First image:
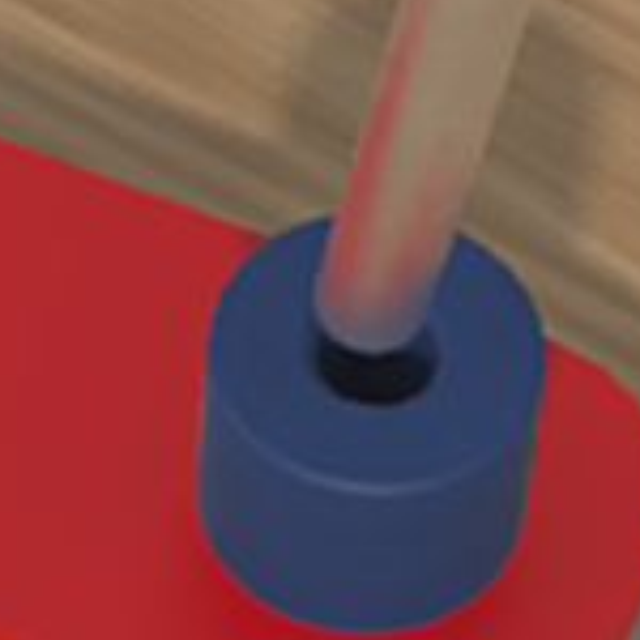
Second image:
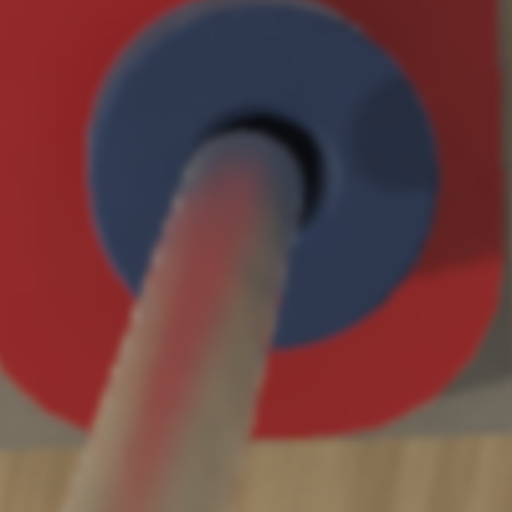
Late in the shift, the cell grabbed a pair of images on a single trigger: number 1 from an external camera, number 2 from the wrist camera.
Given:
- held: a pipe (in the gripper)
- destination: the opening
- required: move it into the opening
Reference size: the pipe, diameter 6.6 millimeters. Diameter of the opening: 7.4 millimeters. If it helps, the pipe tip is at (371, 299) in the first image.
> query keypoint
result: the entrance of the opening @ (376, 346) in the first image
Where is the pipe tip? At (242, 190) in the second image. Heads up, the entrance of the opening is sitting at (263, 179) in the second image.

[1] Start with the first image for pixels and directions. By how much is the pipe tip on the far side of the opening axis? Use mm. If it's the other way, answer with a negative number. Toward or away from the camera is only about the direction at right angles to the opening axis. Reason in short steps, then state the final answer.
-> Tip at (371, 299), opening at (376, 346)
Gap along the axis ≈ 6.7 mm
Pushed straight in, it lands at (364, 364)
Its miss has a component of 19.4 px nearer to the camera
Scale that way ≈ 14.42 px/mm
Offset = 19.4 / 14.42 = 1.3 mm
Answer: -1.3
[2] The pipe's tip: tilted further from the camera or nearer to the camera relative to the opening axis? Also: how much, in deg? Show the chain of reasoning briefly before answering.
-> If it were straight, the pipe would be seen about 34° from end-on
It's seen about 26° from end-on
Its rear end leans 34 - 26 = 8° nearer to the camera, so its tip points further from the camera
Answer: Further, 8 deg
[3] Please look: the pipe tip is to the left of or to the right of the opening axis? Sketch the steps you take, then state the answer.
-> Tip at (371, 299), opening at (376, 346)
Gap along the axis ≈ 6.7 mm
Pushed straight in, it lands at (364, 364)
Its miss has a component of 10.5 px to the left
Scale that way ≈ 17.35 px/mm
Offset = 10.5 / 17.35 = 0.6 mm
Answer: Left
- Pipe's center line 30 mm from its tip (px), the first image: (447, 59)
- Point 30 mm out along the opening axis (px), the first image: (410, 37)
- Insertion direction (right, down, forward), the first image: [-0.02, 0.52, 0.86]
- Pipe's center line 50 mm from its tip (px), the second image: (159, 474)
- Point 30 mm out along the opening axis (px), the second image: (295, 245)
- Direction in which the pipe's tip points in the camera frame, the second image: [0.19, -0.23, 0.95]
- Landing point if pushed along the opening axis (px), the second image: (237, 177)
